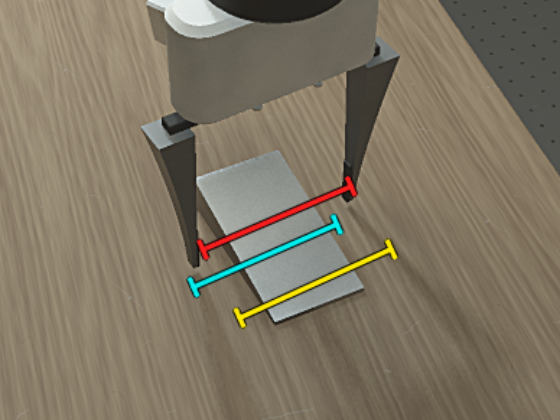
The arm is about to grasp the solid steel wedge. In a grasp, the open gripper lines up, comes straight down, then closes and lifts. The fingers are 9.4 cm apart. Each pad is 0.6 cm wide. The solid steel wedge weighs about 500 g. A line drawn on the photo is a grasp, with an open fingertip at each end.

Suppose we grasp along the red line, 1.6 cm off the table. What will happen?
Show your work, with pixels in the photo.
Open fingertips: (202, 249) and (351, 186)
Way in: clear.
Between the pads: nothing. They close 0.2 cm short of it.
Answer: The fingers miss it, and close on air.
